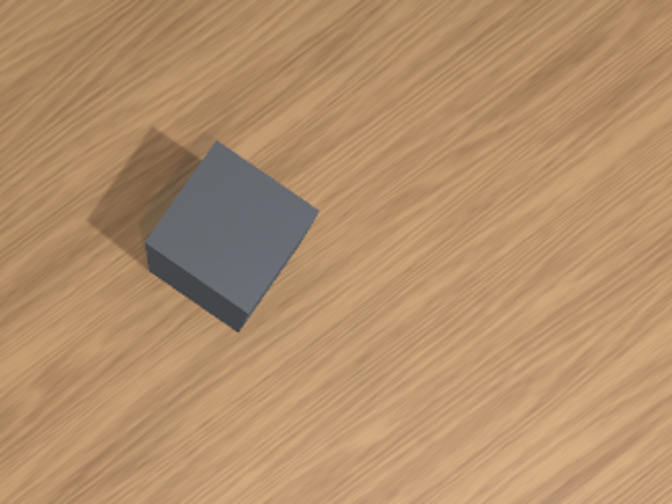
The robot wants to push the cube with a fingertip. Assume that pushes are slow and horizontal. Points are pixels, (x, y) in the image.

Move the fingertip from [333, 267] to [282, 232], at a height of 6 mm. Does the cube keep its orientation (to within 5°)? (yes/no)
no

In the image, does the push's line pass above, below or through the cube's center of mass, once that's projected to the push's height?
Above it

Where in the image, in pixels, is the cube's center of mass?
[228, 243]

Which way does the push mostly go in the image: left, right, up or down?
left
